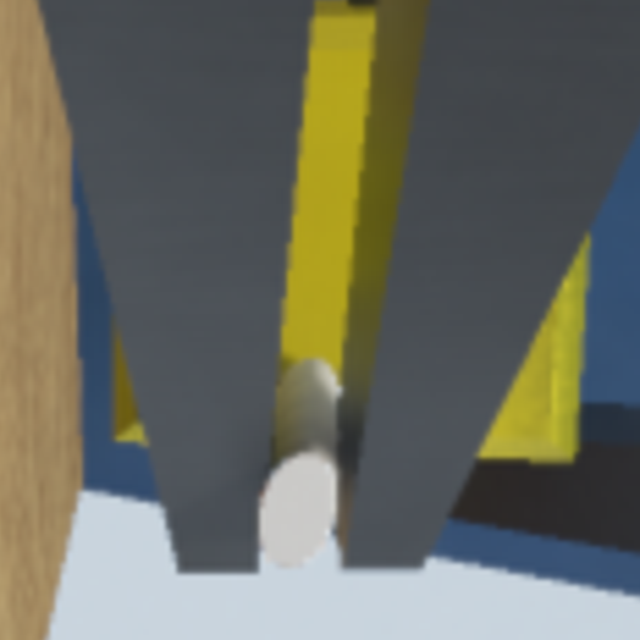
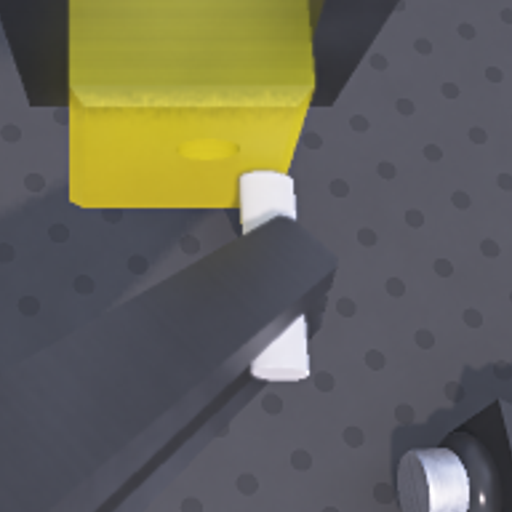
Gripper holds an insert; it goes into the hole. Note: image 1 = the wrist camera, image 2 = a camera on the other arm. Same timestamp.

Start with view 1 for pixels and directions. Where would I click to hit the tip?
(304, 409)
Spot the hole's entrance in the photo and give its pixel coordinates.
(394, 291)
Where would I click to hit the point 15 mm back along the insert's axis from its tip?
(300, 460)
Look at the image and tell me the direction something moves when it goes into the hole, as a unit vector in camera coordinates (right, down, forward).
[0.10, -0.35, 0.93]
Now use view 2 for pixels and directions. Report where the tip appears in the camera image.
(266, 180)
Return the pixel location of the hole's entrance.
(208, 149)
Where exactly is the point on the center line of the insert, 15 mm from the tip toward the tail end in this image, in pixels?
(273, 280)
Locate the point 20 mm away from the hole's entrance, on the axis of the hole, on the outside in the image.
(214, 290)
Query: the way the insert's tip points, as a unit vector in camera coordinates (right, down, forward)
[0.00, -0.89, 0.47]
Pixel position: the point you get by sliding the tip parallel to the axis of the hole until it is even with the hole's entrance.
(265, 169)
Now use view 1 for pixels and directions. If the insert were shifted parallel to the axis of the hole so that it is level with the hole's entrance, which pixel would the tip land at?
(305, 404)
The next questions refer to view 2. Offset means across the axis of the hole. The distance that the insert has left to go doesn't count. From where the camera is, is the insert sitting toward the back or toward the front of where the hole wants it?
back
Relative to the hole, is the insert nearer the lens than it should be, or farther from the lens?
Farther
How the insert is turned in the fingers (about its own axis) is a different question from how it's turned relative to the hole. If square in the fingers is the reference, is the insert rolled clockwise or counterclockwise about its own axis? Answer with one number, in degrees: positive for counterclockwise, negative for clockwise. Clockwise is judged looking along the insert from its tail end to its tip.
-14
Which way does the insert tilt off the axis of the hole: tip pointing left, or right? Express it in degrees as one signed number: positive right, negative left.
0
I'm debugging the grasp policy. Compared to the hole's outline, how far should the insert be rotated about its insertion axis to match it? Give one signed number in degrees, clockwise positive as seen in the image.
-12°
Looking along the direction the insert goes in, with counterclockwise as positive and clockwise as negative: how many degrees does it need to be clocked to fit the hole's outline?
12°
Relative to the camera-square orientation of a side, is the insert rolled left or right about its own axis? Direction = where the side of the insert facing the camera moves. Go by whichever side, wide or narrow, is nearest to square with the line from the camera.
Right
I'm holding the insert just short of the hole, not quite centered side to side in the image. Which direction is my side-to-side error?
Rightward.
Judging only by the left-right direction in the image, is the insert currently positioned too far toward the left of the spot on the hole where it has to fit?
No
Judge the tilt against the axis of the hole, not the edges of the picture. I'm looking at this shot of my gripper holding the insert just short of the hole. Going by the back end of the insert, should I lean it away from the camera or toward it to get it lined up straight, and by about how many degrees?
Away from the camera, 3°
